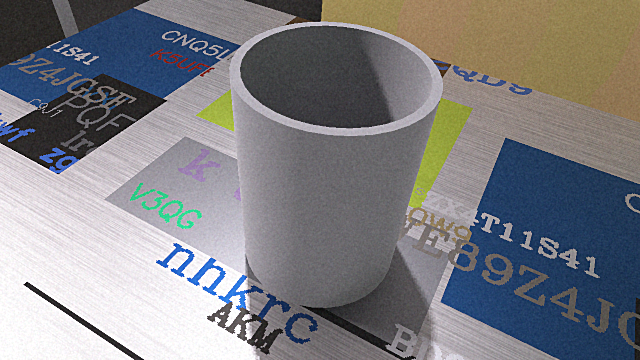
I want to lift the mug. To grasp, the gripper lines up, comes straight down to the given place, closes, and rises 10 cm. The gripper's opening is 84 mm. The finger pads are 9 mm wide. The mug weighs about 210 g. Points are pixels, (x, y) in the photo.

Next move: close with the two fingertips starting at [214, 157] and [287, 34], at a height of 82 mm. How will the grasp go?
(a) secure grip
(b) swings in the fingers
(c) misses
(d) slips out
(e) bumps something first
d
